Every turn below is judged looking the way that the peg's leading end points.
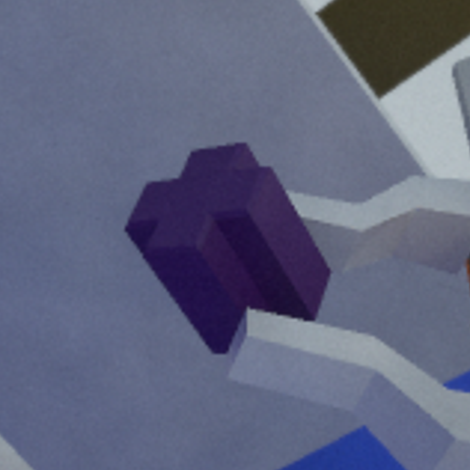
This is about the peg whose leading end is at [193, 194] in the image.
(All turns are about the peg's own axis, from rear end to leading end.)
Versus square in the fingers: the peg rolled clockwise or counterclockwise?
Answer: counterclockwise

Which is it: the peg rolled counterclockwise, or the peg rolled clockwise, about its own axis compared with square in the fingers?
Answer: counterclockwise
